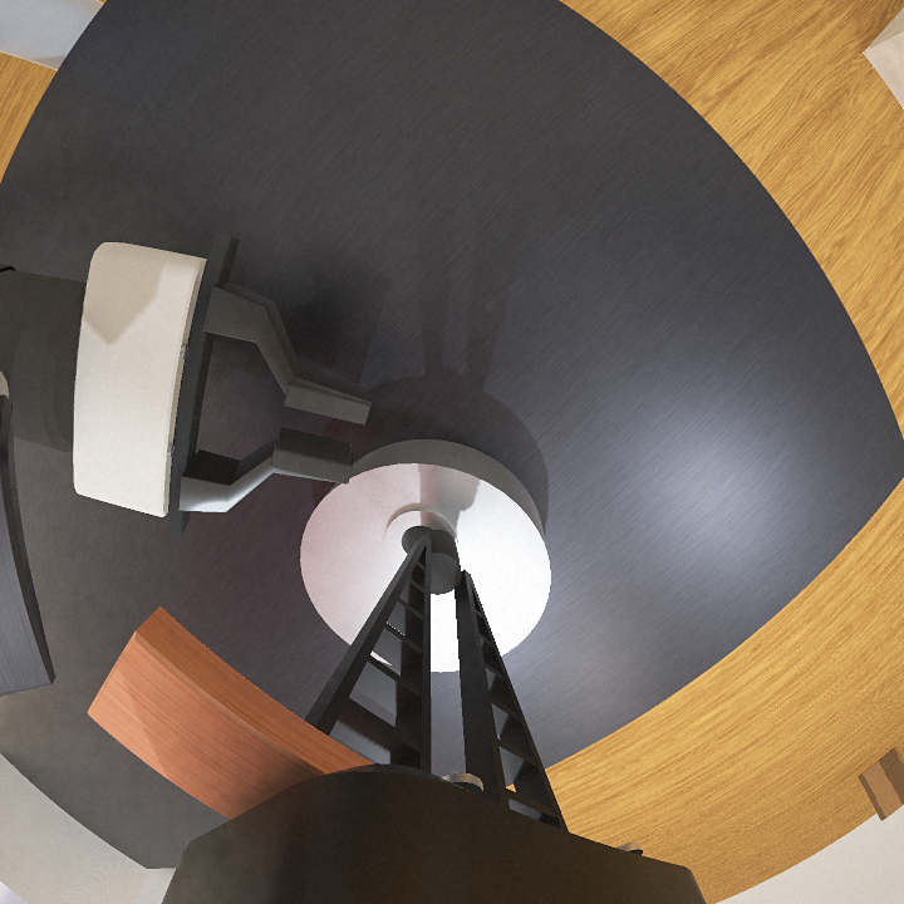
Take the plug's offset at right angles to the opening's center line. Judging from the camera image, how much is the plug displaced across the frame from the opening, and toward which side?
6.5 mm toward the right
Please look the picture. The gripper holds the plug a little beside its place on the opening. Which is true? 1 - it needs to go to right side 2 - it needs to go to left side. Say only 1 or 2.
2
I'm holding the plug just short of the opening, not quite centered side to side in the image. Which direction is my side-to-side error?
Rightward.
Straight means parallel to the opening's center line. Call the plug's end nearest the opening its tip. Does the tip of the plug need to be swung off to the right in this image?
Yes.
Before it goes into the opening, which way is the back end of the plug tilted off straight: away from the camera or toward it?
The back end is tilted 6° toward the camera.
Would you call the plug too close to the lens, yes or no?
Yes
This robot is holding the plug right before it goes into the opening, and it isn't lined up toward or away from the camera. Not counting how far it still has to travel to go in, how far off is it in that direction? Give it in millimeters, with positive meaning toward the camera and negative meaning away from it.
+2.8 mm
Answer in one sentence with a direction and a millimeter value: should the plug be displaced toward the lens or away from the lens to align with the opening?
It should be displaced 2.8 mm away from the lens.
